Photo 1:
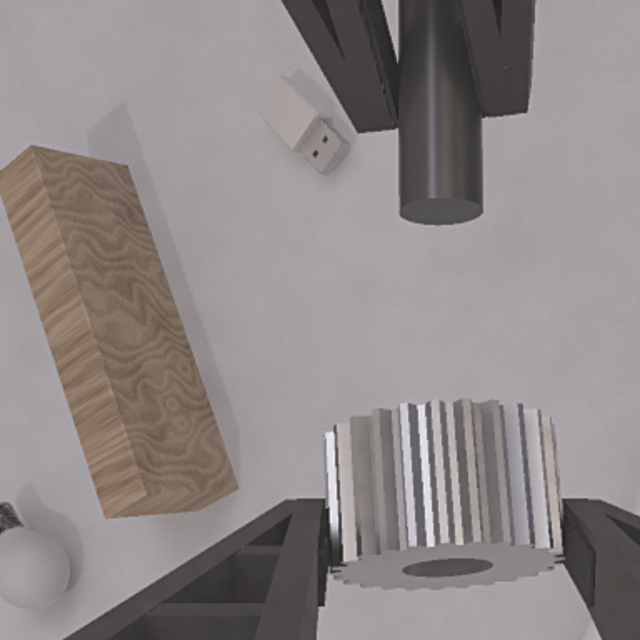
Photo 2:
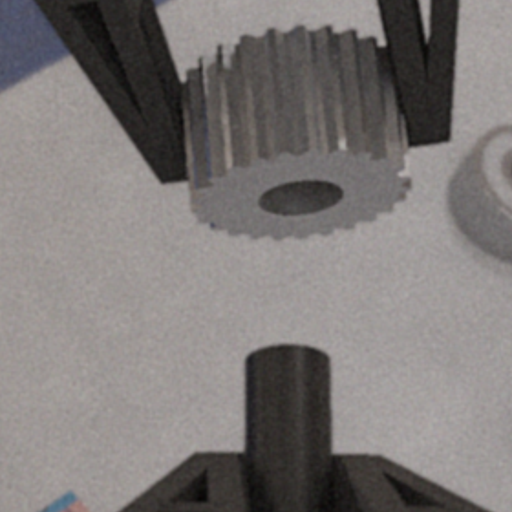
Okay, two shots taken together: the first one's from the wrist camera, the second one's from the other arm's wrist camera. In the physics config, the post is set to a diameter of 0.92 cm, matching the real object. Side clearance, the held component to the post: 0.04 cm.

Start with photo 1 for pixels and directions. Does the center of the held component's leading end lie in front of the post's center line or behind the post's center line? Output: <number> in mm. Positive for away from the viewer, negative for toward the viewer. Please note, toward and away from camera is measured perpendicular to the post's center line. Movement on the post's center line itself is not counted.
6.6
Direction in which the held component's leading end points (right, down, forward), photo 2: [0.07, 0.96, -0.26]
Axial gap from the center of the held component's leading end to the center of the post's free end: 23.4 mm
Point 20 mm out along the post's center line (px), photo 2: [286, 196]
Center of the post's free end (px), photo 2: [287, 361]
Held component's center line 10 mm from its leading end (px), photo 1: [444, 523]
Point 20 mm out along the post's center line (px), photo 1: [442, 393]
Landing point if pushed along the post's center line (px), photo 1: [436, 231]
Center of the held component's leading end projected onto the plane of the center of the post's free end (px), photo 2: [303, 385]
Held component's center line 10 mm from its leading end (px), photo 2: [292, 119]
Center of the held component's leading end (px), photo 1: [437, 435]
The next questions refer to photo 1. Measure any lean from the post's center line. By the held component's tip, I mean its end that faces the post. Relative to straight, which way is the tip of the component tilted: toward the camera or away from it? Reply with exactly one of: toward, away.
away
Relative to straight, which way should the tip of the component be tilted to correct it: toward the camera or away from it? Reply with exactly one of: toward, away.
toward
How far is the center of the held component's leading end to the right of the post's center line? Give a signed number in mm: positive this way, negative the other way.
-0.5
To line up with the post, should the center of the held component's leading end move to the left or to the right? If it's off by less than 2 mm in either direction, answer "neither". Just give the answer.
neither
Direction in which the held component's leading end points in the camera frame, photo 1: [-0.05, -0.96, 0.26]
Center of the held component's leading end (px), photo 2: [300, 198]
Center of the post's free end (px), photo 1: [441, 212]
